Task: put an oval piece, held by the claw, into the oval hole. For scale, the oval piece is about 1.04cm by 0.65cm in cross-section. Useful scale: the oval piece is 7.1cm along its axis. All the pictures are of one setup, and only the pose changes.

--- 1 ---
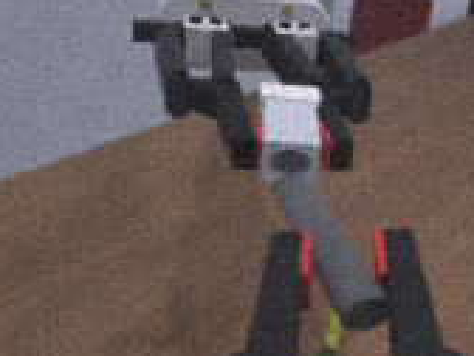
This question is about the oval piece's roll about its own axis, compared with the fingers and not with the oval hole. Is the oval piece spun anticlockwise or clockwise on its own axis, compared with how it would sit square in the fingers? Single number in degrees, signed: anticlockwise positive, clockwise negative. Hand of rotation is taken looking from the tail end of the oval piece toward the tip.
+11
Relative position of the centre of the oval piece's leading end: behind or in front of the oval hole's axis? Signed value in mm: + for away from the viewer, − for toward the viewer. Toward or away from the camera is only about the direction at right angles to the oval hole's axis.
+2.0
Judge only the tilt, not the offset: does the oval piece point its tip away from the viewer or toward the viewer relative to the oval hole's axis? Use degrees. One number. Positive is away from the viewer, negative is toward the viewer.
+5
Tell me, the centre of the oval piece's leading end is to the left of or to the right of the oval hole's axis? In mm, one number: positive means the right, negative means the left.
-0.3
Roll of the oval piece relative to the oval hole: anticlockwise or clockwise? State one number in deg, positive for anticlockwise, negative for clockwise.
+18
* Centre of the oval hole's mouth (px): (290, 162)
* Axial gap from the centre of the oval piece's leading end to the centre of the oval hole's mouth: 10.1 mm

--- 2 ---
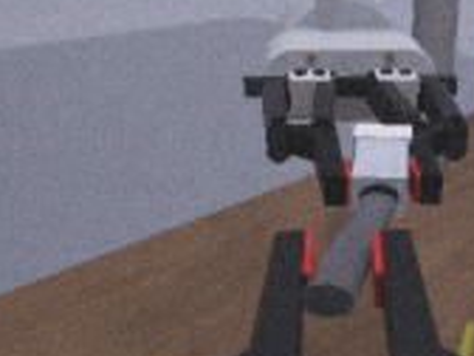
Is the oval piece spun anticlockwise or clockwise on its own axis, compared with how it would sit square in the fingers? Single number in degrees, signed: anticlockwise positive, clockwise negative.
-1
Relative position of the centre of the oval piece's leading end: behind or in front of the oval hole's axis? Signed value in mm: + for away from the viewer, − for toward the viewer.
-2.1
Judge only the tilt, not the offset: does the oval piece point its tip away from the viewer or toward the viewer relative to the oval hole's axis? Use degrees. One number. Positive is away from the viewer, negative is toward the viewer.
+8
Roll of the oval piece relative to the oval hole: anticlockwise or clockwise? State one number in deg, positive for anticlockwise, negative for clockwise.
+2
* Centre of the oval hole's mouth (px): (379, 197)
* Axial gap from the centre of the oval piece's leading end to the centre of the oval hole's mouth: 10.8 mm

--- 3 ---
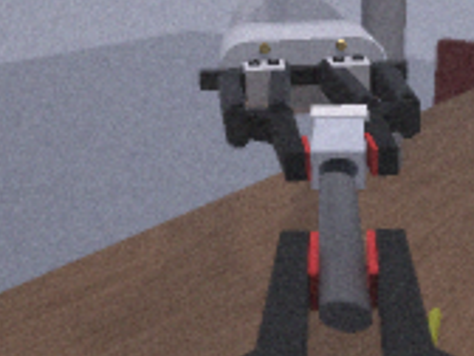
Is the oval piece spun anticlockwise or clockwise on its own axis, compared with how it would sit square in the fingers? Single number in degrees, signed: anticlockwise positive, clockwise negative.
-16
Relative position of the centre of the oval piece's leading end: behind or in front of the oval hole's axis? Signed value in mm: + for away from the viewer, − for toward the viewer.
-2.9
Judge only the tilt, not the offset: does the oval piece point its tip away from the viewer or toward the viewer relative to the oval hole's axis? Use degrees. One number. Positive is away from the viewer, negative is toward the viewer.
0
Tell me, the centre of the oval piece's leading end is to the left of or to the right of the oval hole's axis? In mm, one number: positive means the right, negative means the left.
-0.1
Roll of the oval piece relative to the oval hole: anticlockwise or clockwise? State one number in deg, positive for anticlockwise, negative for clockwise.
-16
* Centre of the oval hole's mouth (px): (338, 170)
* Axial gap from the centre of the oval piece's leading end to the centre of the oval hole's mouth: 18.5 mm

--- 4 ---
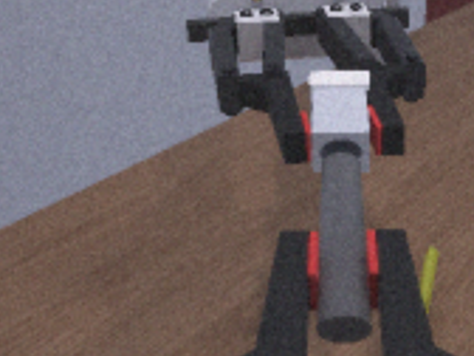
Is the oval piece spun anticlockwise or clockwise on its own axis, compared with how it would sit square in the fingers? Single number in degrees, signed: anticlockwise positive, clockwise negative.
0
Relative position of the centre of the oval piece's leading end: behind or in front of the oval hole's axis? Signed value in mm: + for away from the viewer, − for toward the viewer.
0.0
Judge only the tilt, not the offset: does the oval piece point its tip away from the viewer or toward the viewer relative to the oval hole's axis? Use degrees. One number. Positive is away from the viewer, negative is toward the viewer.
0
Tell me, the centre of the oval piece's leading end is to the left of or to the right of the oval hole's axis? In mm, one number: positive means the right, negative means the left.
0.0
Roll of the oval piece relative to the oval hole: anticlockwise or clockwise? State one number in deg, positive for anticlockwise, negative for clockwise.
0
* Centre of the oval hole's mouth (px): (340, 152)
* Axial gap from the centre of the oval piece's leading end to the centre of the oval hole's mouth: 6.9 mm

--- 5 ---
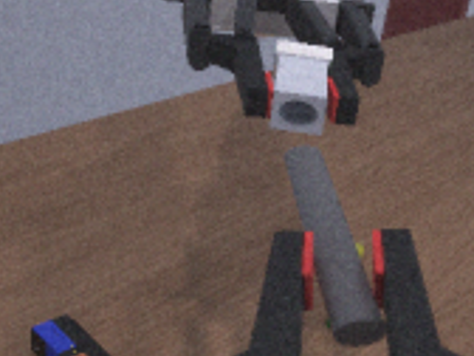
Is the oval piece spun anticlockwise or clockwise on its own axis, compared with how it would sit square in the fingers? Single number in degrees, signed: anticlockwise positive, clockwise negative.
-6
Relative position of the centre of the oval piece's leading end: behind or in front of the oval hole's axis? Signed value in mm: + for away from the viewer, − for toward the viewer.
+0.6
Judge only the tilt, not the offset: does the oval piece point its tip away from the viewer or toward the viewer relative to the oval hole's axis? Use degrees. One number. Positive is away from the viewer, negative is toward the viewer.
-3
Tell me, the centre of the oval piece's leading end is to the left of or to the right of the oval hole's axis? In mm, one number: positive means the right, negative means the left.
+2.3
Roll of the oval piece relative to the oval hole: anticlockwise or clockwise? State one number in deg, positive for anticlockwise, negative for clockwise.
+5
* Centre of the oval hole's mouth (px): (298, 113)
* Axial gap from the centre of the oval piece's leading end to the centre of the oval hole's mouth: 28.9 mm
